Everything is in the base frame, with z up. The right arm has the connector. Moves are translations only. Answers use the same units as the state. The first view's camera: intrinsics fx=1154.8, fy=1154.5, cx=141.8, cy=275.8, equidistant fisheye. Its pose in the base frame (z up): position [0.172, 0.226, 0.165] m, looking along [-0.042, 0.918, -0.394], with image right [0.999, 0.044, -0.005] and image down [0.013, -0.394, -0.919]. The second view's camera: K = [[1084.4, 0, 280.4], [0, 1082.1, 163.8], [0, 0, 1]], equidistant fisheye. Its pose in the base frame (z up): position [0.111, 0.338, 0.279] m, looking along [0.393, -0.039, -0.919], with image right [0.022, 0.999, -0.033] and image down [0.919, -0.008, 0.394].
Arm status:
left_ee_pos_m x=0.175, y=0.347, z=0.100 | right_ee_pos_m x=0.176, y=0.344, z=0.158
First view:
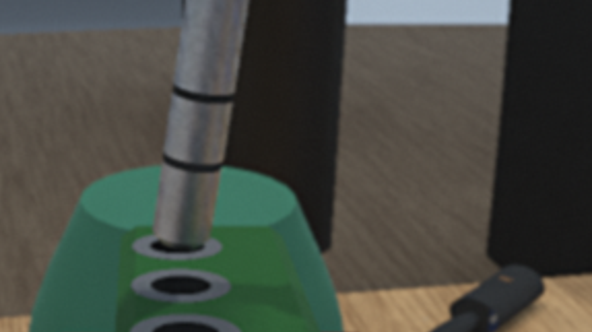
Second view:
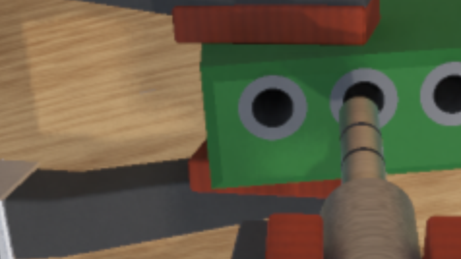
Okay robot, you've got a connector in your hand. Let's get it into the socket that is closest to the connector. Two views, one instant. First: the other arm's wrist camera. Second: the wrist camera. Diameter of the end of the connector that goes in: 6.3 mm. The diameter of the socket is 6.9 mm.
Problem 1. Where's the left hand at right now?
x=0.175, y=0.347, z=0.100
